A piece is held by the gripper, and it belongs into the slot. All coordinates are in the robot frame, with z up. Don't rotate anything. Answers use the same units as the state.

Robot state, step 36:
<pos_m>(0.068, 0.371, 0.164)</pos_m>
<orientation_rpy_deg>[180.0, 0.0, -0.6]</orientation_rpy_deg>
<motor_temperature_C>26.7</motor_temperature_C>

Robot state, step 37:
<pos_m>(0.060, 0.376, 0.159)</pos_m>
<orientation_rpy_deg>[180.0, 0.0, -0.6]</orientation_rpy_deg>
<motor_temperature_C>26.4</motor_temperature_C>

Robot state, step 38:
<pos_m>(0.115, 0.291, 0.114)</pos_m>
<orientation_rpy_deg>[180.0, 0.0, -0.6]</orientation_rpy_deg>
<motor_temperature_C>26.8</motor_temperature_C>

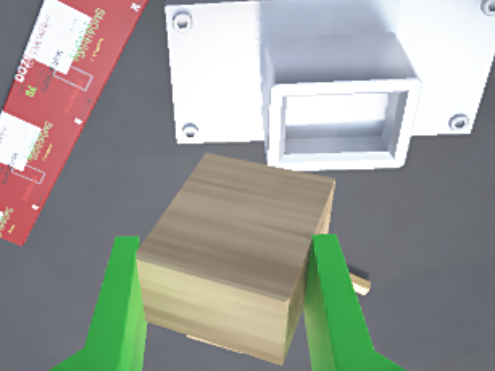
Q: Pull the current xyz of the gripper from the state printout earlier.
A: (0.115, 0.291, 0.114)
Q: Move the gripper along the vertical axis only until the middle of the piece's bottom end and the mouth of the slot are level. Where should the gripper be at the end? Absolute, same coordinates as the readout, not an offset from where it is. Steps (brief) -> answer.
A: Now at (0.115, 0.291, 0.114)
Move by (0.000, 0.000, -0.042)
x: 0.115 + 0.000 = 0.115
y: 0.291 + 0.000 = 0.291
z: 0.114 - 0.042 = 0.072
Answer: (0.115, 0.291, 0.072)
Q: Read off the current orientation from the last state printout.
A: [180.0, 0.0, -0.6]
